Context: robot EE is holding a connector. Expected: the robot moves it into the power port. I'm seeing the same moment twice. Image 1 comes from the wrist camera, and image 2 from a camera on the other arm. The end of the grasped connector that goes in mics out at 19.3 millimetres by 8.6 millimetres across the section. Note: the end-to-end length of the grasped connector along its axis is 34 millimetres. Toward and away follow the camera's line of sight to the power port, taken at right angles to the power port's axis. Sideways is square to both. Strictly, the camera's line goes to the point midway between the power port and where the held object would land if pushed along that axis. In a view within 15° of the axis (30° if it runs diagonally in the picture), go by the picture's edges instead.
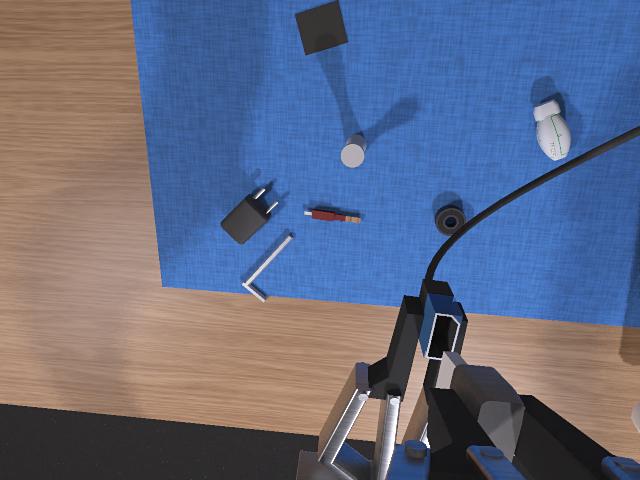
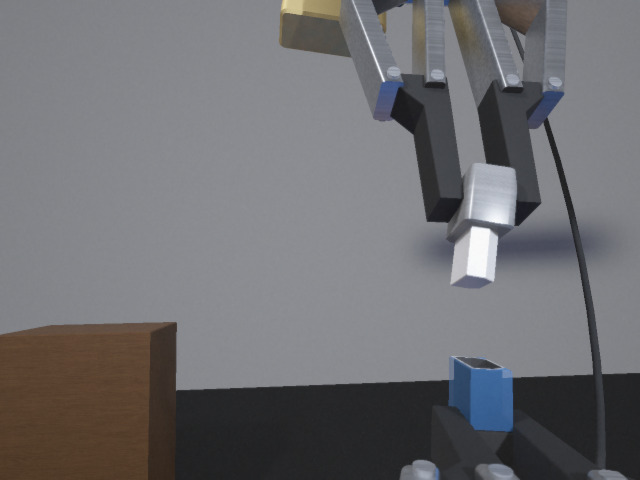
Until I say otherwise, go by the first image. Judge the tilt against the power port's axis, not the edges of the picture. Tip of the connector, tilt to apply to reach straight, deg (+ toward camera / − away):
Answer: 3.9°
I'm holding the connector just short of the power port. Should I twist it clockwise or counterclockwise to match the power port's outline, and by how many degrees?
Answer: Counterclockwise, 2.1 degrees.
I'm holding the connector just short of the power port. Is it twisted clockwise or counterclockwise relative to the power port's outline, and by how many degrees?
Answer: Clockwise, 2.1 degrees.
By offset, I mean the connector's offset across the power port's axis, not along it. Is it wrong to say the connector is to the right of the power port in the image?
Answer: Yes
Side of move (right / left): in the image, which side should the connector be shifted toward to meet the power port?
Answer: Right
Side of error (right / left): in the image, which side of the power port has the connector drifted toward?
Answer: Left
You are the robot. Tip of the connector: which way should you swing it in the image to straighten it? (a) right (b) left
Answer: a
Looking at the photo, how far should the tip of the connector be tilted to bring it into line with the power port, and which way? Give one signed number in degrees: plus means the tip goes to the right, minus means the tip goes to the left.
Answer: 11.2°
